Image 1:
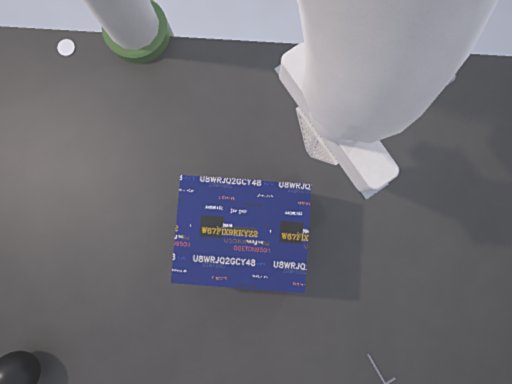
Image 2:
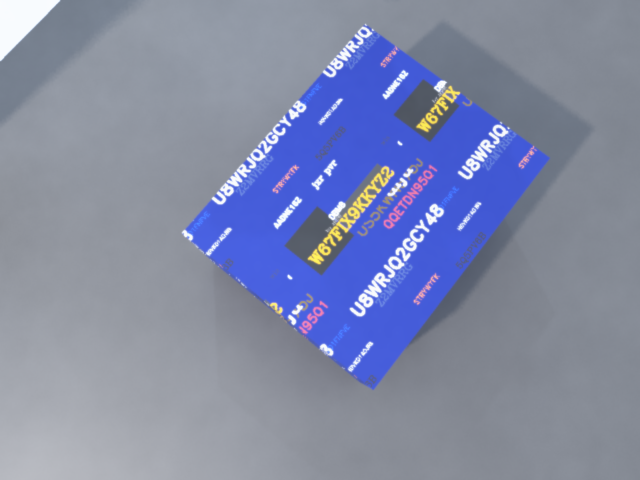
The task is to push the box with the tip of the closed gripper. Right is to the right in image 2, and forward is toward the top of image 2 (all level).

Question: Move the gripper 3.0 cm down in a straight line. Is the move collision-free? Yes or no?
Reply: Yes
